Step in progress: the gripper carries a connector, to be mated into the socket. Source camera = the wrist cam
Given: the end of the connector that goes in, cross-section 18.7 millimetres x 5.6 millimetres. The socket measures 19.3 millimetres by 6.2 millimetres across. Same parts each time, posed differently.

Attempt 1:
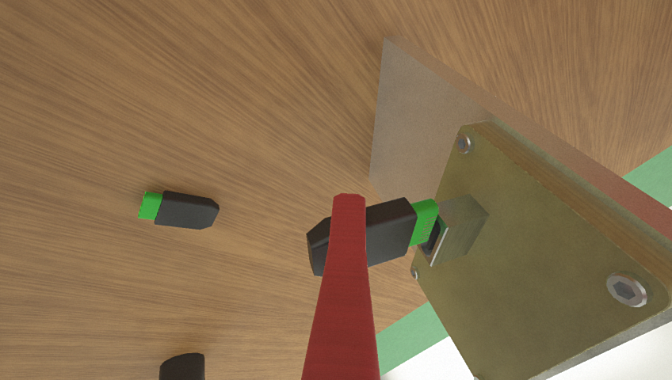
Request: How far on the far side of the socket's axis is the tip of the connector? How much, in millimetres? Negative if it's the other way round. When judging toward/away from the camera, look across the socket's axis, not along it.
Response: -7.3

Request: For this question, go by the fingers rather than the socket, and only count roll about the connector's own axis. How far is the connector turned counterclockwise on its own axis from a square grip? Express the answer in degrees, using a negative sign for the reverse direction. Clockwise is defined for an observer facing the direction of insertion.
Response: 0

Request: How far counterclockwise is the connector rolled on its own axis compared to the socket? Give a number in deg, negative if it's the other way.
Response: 0

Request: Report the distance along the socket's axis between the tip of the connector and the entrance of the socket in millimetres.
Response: 2.3 mm

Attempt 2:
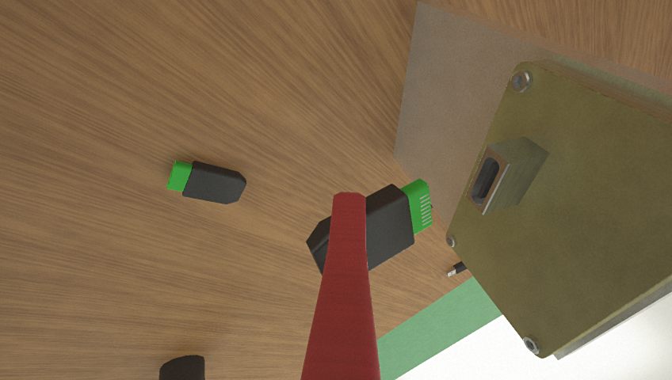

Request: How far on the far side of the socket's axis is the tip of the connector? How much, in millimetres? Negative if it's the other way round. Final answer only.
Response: 1.7

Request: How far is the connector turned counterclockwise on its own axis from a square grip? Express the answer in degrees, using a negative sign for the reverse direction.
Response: 14

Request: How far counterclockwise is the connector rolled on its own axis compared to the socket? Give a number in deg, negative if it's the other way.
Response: 12

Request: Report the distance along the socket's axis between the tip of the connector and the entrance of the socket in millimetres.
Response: 22.2 mm

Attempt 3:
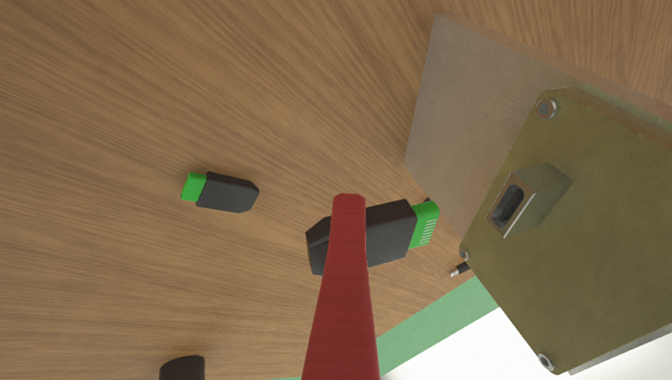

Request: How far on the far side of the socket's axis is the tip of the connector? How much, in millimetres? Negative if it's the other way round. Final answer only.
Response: 1.2

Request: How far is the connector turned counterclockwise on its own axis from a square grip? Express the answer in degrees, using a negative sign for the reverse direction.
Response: 0

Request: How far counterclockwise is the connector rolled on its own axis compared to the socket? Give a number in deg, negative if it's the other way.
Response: 0

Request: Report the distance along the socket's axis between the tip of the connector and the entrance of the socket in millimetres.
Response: 28.7 mm

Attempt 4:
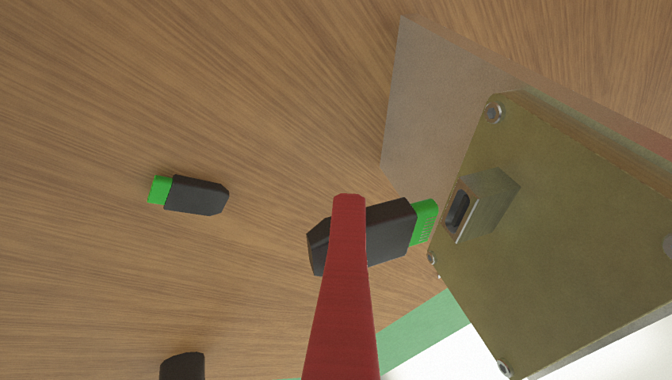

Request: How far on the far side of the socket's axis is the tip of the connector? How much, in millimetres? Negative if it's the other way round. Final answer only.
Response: 0.0

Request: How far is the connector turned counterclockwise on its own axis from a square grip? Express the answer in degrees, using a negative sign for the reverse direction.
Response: 0

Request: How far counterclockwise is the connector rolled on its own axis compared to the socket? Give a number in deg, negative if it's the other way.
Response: 0

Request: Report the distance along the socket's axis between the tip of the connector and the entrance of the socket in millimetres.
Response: 10.8 mm

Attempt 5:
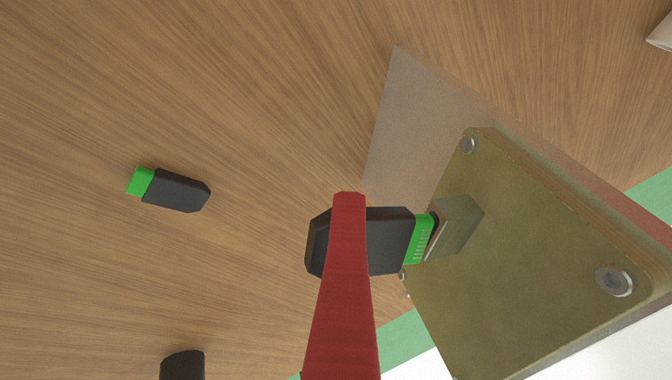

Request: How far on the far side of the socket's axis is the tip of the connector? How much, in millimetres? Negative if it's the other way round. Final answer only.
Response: -4.0

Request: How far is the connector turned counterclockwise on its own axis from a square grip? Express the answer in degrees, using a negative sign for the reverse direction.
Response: 17

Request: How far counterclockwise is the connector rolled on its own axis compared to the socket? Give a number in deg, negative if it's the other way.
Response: 16

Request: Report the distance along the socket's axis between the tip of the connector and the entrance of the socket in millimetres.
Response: 5.0 mm

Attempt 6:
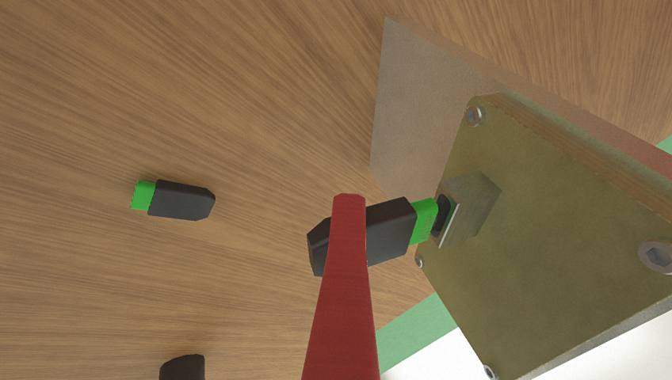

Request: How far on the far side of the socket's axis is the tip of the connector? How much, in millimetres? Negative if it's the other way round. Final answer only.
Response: 0.1

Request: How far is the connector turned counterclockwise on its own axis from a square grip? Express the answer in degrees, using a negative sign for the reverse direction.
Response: 0

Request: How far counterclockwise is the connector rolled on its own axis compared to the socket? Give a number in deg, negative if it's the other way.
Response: 0

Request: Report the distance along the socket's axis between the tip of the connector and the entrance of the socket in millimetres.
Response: 3.9 mm

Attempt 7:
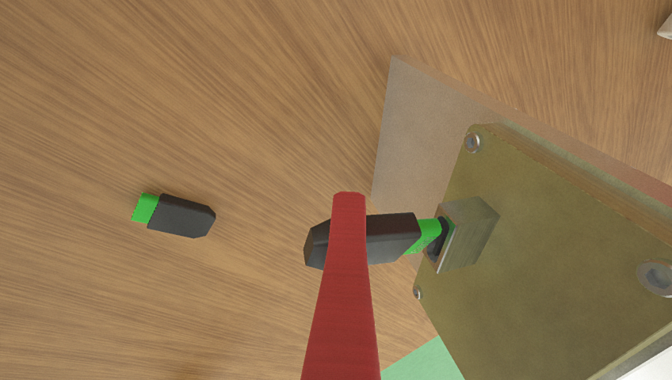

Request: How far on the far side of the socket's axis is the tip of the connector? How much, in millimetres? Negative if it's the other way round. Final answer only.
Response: 1.4

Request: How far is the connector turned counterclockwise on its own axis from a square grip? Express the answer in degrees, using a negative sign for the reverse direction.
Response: -12

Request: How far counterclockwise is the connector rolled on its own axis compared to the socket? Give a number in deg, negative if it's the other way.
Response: -19

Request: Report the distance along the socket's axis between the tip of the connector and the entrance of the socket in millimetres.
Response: 2.7 mm
